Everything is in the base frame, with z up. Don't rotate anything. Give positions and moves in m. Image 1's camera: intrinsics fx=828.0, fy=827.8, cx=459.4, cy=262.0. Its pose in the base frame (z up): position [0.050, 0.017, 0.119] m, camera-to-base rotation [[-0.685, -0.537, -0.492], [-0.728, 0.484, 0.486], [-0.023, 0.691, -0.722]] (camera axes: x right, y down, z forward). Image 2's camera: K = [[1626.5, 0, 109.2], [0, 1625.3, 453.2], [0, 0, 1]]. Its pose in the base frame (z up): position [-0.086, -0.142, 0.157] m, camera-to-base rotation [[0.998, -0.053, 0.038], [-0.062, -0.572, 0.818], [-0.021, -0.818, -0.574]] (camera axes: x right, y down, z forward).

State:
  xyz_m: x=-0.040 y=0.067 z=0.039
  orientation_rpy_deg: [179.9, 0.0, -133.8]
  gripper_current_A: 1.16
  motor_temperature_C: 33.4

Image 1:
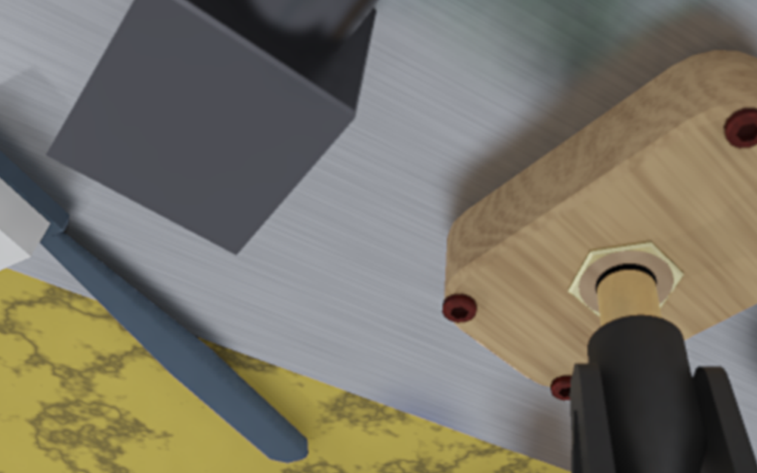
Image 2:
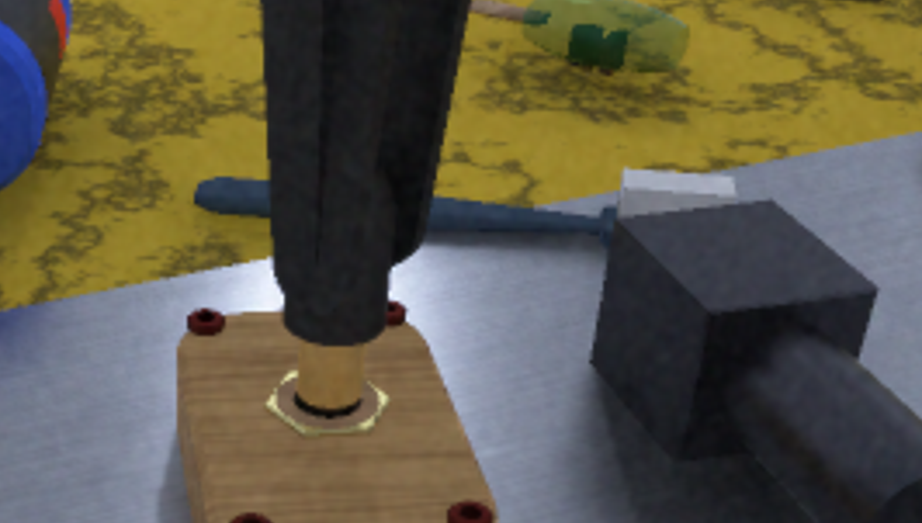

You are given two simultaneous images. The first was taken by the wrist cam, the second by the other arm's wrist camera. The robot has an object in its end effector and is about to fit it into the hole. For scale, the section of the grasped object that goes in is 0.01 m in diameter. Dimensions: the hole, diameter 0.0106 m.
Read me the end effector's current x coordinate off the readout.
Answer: -0.040
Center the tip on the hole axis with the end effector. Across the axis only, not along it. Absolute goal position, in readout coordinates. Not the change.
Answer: x=-0.040 y=0.067 z=0.039
